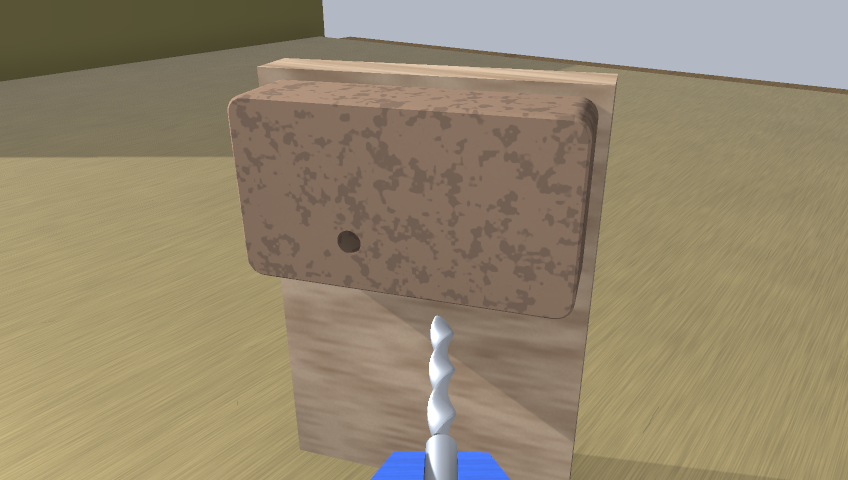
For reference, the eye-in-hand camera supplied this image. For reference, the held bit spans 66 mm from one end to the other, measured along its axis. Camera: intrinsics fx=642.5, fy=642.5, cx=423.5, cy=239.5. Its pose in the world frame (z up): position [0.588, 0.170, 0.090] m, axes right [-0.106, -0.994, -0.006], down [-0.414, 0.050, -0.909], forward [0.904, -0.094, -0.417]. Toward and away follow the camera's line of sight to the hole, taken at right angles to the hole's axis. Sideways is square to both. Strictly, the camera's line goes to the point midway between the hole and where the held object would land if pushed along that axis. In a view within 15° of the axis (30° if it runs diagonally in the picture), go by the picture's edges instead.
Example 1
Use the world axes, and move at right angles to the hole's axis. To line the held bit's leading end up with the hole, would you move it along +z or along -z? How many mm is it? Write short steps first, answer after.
Move right ≈ -27.0 mm, along [-0.34, -0.77, -0.55]
Move farther from the camera ≈ 3.2 mm, along [0.22, 0.50, -0.84]
z: -27.0 × -0.55 + 3.2 × -0.84 = 12.2 mm
Answer: +z, 12.2 mm
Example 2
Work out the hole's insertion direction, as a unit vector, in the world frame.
[0.92, -0.40, 0.00]
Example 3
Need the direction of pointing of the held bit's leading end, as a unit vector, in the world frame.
[0.99, -0.14, -0.01]
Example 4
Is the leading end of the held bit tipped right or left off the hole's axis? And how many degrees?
left, 13°
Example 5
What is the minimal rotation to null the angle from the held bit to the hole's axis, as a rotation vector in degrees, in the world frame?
[0, 0, -16]
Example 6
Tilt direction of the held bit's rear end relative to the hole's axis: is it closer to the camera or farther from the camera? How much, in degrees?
closer, 9°
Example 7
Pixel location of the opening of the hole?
[348, 242]
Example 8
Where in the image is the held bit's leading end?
[442, 324]
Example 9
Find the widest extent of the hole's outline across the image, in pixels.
25 px
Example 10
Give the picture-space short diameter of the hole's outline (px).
21 px
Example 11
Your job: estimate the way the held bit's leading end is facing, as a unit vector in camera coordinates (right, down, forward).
[0.03, -0.41, 0.91]
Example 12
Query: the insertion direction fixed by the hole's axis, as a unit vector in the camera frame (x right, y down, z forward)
[0.30, -0.40, 0.87]
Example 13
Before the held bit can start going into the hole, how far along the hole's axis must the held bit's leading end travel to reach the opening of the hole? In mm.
8.2 mm
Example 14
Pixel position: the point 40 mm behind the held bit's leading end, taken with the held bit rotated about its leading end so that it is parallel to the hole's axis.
[372, 454]
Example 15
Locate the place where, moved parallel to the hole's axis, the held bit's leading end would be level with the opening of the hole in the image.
[452, 305]
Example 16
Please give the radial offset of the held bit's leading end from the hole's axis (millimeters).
27.2 mm
